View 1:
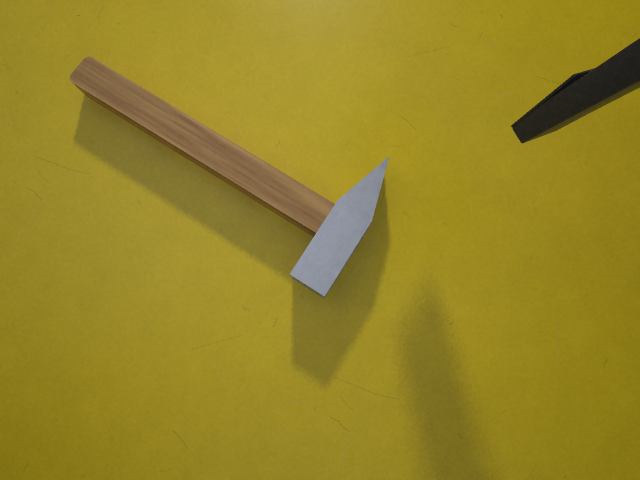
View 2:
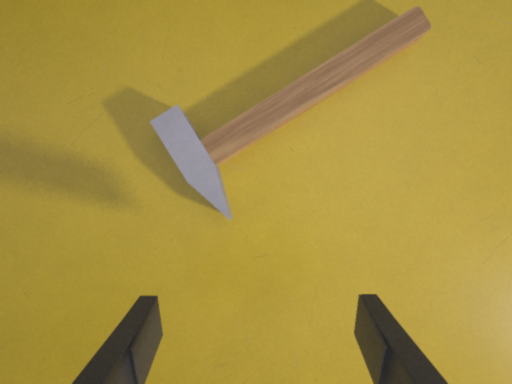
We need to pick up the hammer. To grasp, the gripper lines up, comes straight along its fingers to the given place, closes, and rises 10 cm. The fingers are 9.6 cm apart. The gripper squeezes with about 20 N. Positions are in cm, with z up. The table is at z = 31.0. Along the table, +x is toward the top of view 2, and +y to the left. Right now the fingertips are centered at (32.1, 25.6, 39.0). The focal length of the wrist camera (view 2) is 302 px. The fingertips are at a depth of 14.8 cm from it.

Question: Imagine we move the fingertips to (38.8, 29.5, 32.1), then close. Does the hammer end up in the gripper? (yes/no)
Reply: yes

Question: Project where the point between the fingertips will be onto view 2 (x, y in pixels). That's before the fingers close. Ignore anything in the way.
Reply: (203, 183)

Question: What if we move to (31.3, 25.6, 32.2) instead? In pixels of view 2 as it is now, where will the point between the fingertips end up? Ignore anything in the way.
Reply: (257, 287)

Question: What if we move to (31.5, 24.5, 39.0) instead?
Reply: (280, 327)

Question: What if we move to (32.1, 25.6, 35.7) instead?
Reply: (258, 292)

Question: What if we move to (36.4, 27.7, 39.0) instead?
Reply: (215, 226)
